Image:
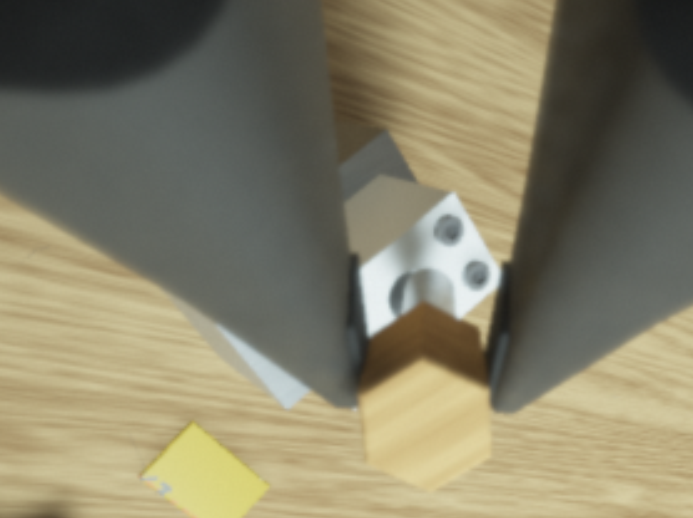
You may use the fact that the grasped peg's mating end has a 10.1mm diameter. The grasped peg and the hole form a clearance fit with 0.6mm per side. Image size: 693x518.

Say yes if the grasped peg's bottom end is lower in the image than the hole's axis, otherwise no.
no

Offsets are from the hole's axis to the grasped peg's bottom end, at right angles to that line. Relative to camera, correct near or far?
Far

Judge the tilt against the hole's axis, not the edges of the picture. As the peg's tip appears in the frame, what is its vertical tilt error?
Tip tilted up

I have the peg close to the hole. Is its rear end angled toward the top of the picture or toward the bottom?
Bottom

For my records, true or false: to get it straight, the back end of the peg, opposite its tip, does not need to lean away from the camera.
False

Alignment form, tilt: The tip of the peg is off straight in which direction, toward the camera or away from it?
The tip is off straight by 26.5° away from the camera.

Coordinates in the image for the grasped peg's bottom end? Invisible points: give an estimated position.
(429, 292)

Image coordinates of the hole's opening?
(412, 297)

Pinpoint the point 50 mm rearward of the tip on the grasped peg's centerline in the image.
(427, 372)

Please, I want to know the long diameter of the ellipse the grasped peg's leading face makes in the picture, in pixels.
45 px

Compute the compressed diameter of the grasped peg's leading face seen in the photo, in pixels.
43 px

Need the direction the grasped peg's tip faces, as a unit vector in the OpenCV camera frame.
[-0.09, -0.38, 0.92]

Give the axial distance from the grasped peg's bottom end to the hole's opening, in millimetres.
7 mm

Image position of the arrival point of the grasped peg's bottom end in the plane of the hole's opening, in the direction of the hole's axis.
(413, 285)
